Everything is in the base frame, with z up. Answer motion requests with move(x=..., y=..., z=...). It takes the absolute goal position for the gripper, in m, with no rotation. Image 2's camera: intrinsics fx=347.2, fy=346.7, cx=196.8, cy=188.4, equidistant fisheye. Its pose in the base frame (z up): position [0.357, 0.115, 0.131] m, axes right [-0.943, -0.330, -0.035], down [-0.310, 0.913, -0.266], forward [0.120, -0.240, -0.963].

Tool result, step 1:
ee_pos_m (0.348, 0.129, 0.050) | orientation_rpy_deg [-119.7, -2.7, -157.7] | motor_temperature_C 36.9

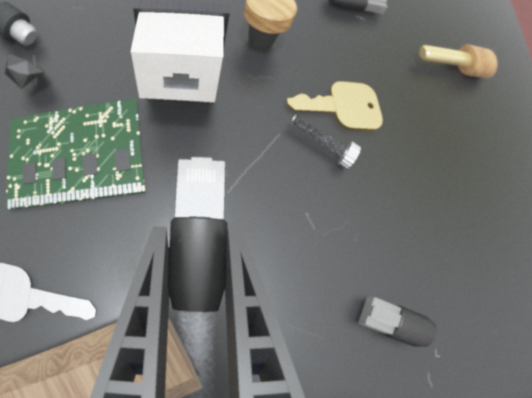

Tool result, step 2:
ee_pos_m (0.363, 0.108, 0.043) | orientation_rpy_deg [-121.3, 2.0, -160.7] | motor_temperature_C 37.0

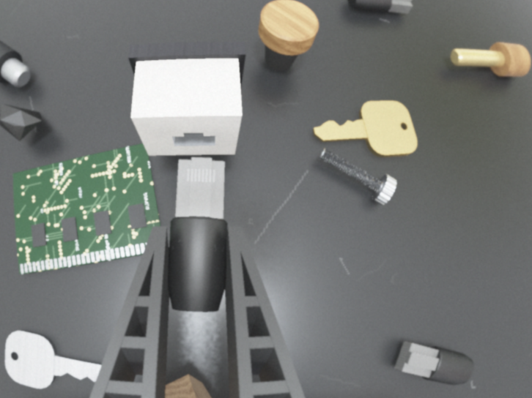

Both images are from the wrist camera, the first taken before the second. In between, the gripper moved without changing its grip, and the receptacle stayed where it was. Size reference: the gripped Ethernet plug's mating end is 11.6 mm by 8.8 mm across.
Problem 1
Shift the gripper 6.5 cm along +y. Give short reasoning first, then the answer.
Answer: Now at (0.363, 0.108, 0.043)
Move by (0.000, 0.065, 0.000)
x: 0.363 + 0.000 = 0.363
y: 0.108 + 0.065 = 0.173
z: 0.043 + 0.000 = 0.043
Answer: move(x=0.363, y=0.173, z=0.043)
